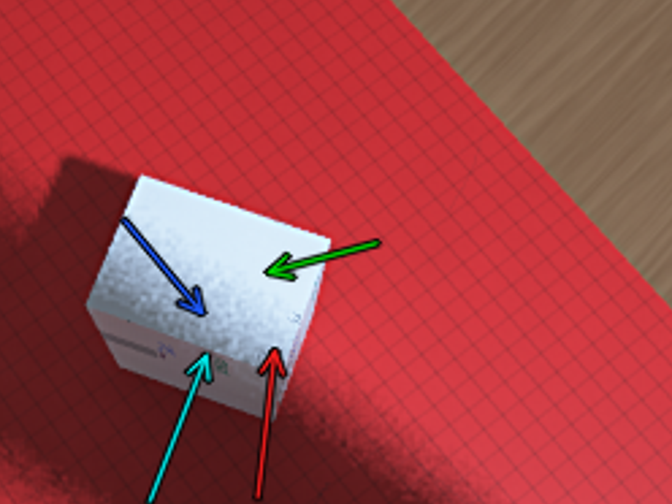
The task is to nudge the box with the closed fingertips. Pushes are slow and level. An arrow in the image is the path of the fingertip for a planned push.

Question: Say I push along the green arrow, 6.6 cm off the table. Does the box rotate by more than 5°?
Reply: No
